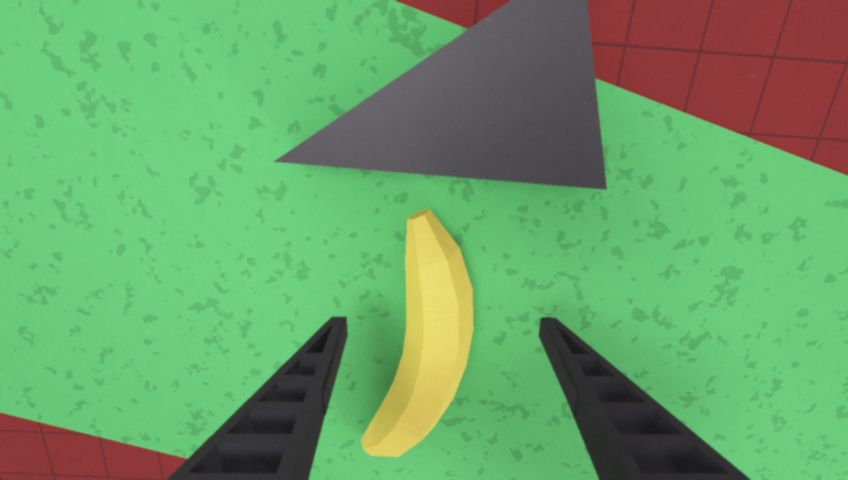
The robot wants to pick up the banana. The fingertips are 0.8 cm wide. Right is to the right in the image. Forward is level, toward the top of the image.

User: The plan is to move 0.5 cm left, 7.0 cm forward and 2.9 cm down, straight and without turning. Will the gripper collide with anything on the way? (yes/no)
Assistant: yes
